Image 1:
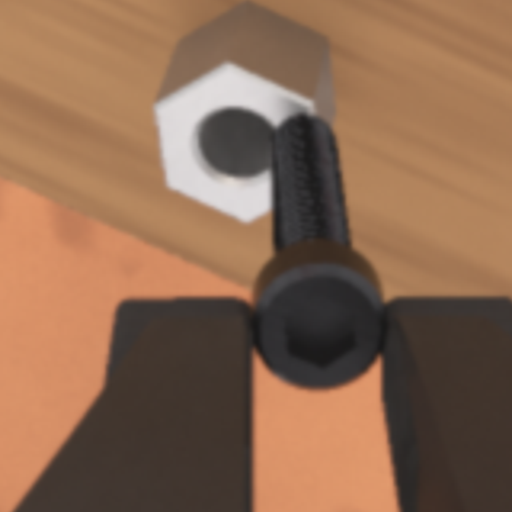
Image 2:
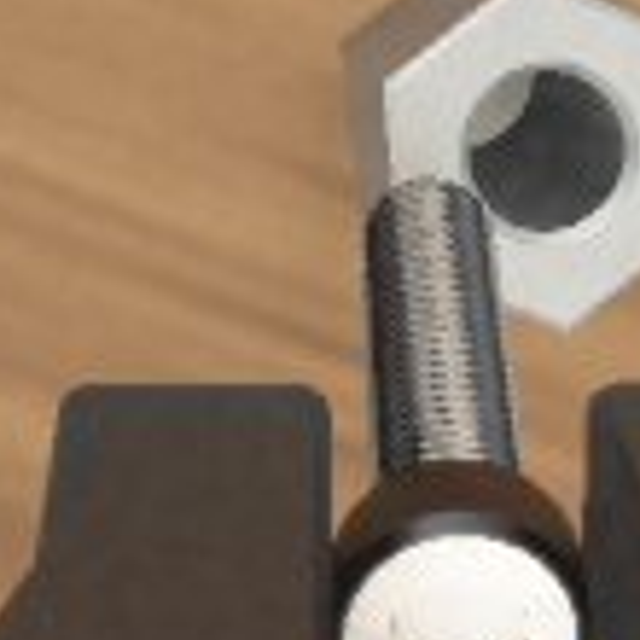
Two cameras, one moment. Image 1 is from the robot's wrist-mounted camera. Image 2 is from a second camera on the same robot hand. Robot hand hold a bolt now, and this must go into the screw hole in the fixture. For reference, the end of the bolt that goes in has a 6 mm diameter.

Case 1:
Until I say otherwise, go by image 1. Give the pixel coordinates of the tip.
[303, 144]

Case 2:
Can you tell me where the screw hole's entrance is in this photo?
[237, 147]

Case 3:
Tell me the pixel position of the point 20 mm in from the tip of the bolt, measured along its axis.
[312, 246]

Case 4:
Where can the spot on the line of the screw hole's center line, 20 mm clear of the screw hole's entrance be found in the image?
[197, 290]

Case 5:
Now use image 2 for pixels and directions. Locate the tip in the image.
[427, 238]

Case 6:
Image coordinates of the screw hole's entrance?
[549, 153]

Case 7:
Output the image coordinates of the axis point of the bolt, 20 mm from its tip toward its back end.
[445, 460]

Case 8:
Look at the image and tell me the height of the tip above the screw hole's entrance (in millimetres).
3.1

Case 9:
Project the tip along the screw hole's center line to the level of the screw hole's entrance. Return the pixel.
[415, 222]

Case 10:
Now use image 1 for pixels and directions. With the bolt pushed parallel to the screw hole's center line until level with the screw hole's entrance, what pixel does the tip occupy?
[307, 125]

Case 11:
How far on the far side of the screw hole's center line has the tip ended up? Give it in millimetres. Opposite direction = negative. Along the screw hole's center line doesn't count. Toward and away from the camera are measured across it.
-4.0

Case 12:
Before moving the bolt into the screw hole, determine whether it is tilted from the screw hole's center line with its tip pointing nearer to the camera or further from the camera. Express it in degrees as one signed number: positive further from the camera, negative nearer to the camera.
13

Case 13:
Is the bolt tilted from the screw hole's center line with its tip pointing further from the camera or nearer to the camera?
further

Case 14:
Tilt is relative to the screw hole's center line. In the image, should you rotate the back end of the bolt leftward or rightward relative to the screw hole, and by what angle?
Leftward, 6°
